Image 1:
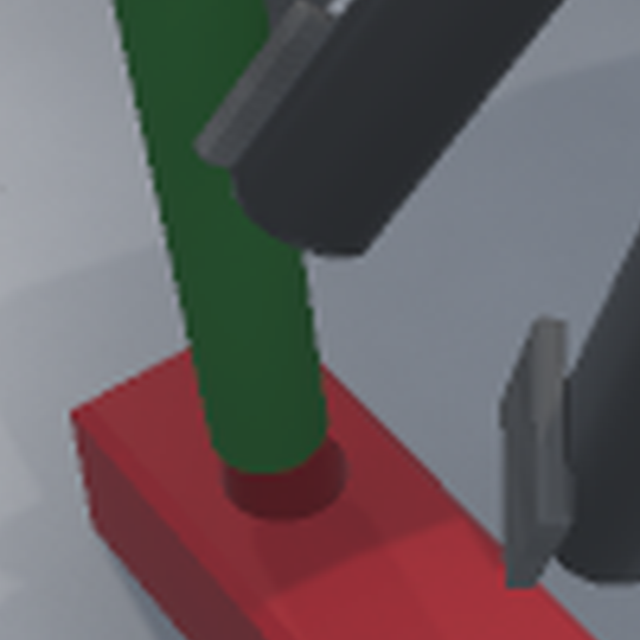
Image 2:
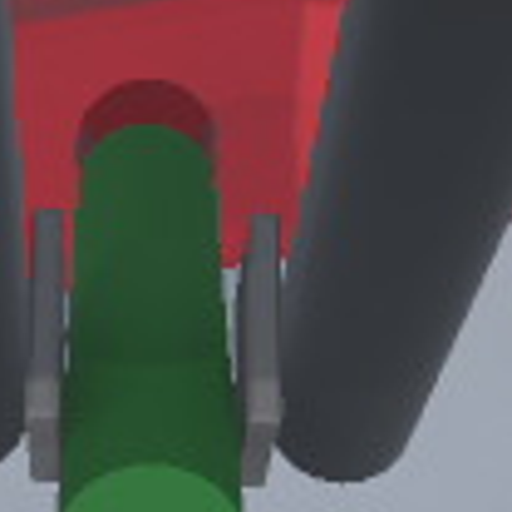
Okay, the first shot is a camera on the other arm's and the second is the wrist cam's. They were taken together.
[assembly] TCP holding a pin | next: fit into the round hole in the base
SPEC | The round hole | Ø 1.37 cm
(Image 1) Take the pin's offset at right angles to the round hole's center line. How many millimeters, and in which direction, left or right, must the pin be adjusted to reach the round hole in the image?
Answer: 1.2 mm, right
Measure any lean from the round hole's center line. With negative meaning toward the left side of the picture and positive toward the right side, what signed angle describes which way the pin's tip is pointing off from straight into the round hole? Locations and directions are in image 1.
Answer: +4°
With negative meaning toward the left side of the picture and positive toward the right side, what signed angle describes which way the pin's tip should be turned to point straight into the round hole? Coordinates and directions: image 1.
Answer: -4°
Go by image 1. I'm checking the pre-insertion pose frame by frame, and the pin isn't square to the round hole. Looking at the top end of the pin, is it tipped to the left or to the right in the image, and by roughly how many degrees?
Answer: To the left, about 4°
